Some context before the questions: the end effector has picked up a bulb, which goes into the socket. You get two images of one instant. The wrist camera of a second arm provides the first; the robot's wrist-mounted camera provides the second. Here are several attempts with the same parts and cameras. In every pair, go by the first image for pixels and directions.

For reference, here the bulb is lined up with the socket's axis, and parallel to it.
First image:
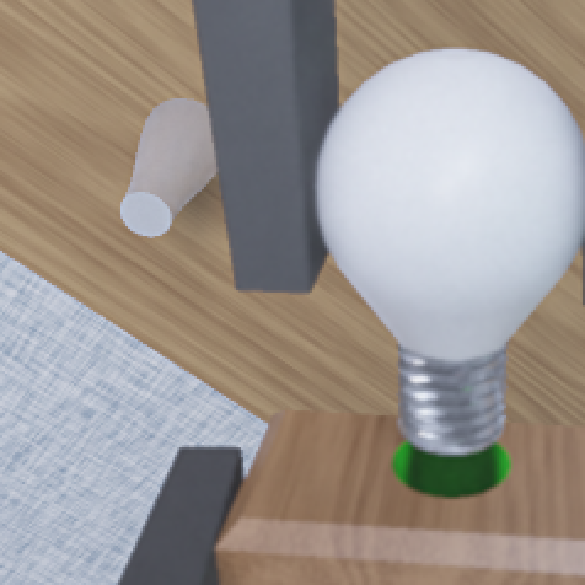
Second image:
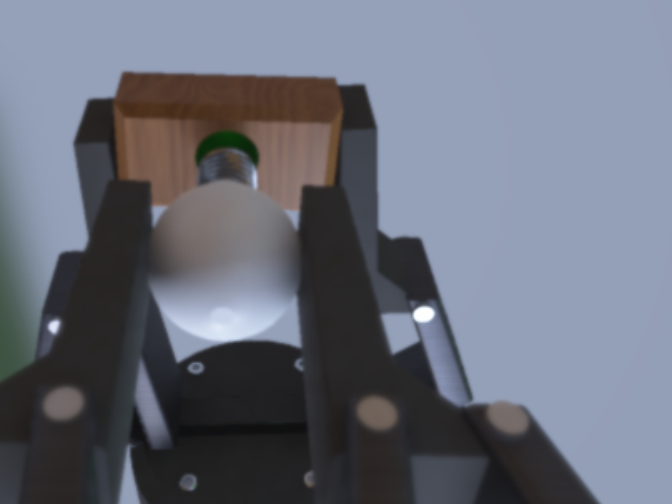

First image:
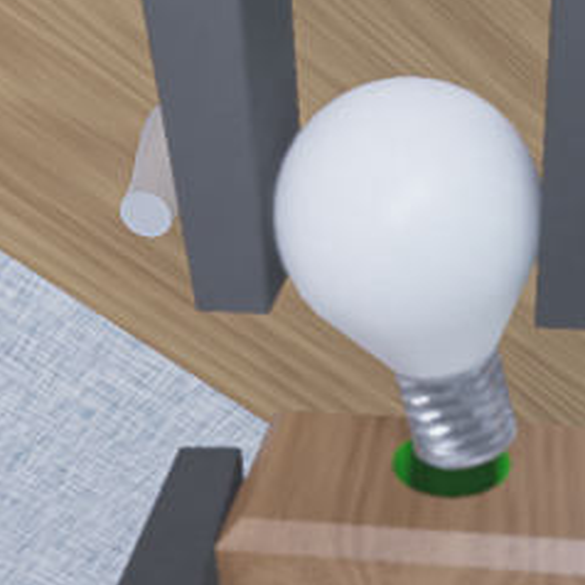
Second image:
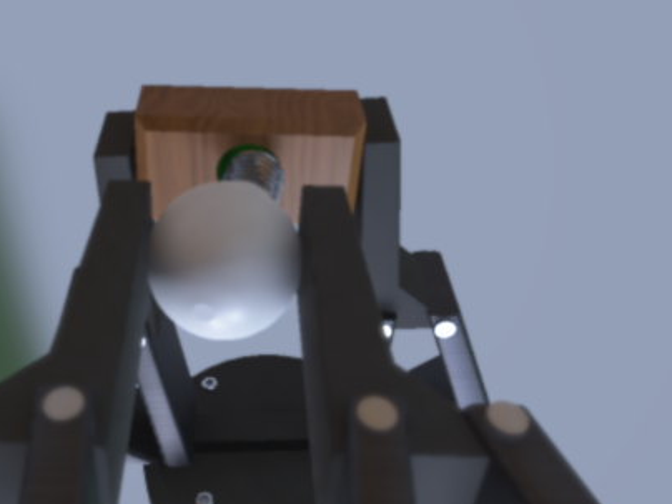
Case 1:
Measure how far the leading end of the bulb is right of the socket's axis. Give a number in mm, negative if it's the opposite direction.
2
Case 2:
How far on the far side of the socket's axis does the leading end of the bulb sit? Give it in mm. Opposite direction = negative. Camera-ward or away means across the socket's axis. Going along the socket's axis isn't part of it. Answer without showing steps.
1
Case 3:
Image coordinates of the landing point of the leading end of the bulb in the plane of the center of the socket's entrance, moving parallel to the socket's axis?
(466,457)
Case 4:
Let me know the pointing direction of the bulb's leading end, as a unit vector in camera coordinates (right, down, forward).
[0.22, 0.85, 0.47]

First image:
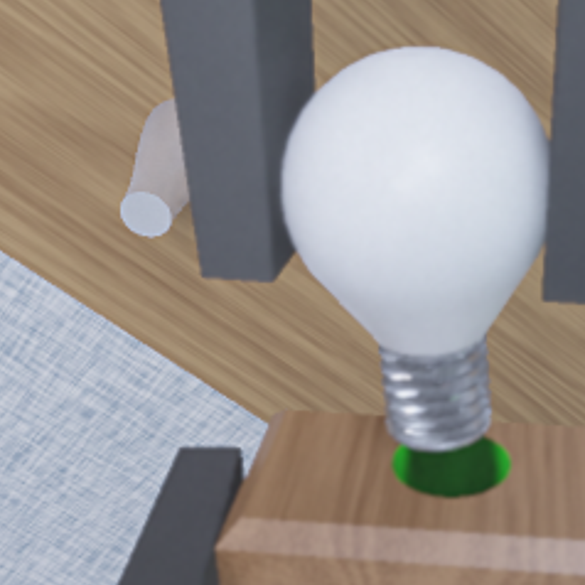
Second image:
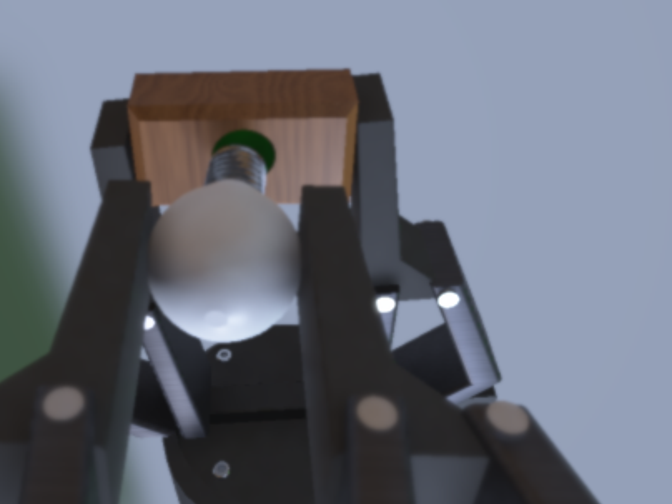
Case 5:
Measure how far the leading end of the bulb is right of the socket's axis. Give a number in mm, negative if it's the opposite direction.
-1
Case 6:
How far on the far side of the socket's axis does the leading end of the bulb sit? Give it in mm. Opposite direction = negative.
1
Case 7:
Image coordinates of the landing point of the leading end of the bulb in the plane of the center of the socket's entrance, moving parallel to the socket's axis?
(439,459)
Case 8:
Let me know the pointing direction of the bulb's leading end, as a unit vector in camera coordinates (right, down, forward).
[0.08, 0.87, 0.48]

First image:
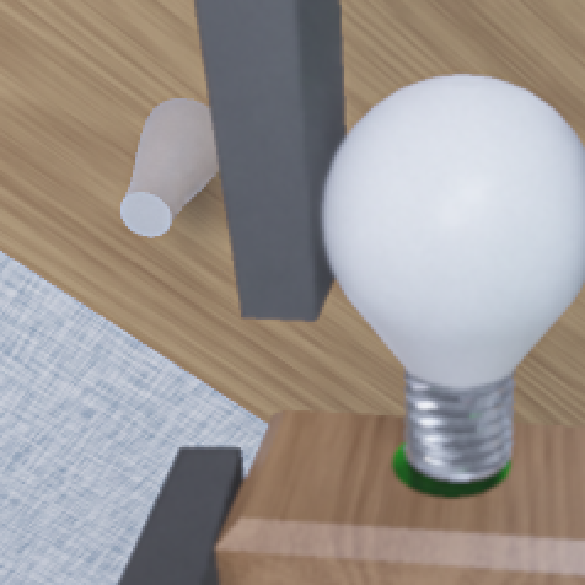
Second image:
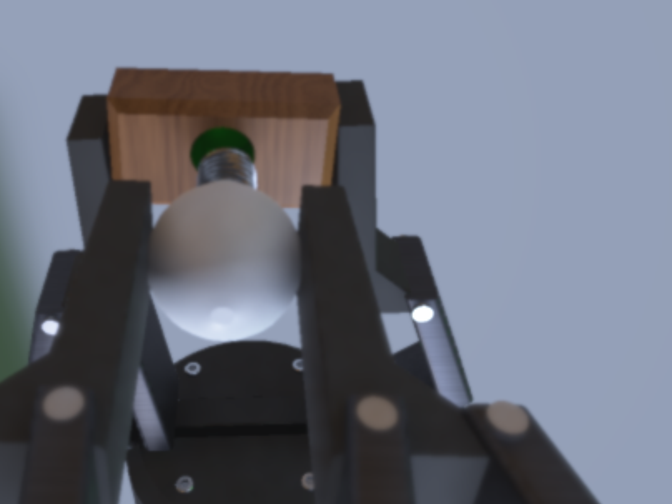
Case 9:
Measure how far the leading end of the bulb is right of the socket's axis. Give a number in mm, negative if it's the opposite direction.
1
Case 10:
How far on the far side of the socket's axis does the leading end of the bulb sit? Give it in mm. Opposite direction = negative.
-2
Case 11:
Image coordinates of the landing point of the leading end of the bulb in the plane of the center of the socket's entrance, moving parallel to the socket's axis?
(458,473)
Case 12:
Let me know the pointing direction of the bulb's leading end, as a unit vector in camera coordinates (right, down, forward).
[0.00, 0.87, 0.50]

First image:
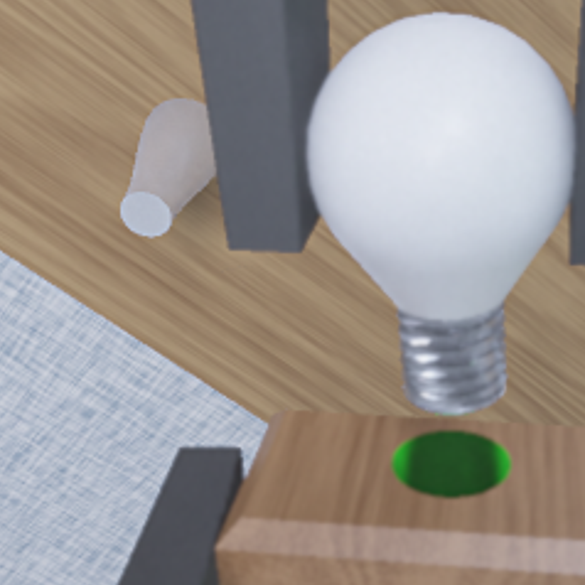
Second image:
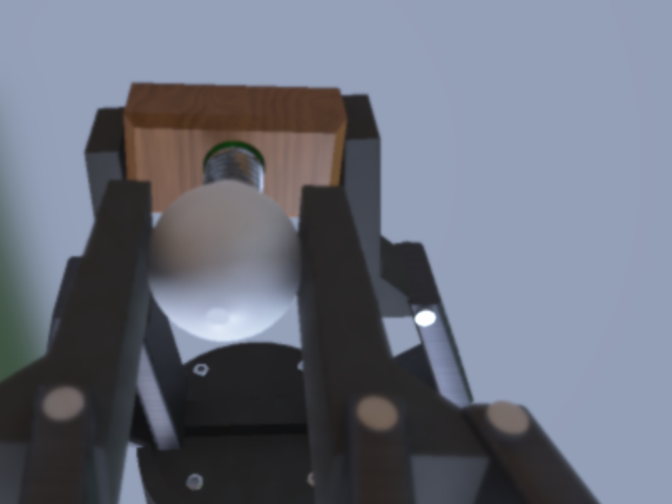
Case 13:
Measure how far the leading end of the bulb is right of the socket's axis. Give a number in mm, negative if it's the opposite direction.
0
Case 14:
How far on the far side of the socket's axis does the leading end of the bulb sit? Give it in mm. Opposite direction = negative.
4
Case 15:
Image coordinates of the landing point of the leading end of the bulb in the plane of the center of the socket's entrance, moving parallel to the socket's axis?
(454,442)
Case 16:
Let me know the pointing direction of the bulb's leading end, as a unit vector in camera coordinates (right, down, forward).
[0.06, 0.86, 0.50]
